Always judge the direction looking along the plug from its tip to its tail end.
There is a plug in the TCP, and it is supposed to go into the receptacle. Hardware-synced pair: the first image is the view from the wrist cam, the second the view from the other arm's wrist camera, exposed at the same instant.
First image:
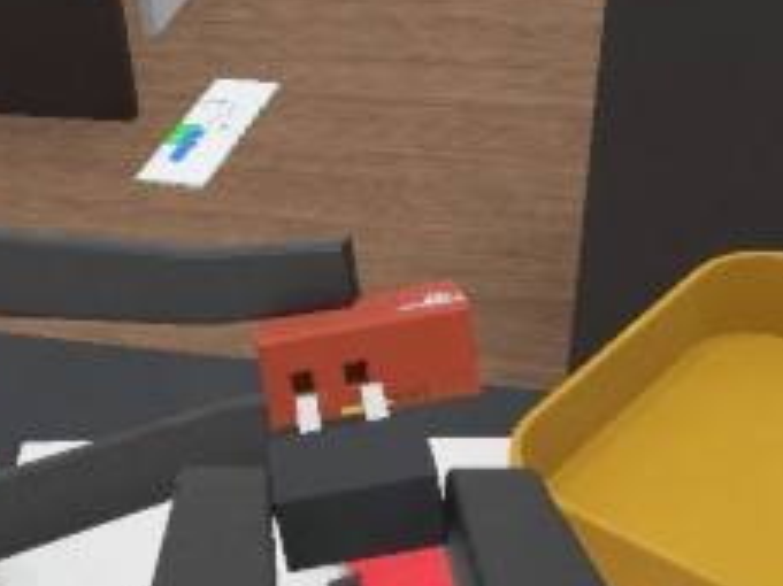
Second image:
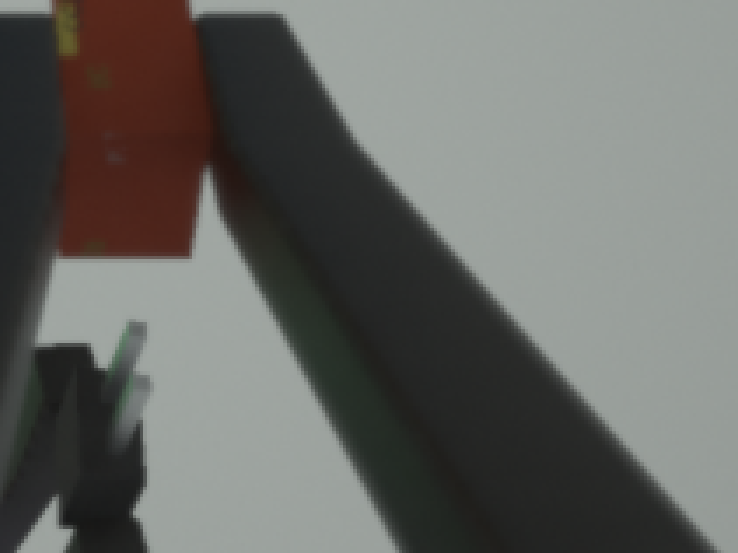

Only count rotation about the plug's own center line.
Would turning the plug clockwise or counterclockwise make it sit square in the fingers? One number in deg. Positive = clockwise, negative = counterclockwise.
-11.8
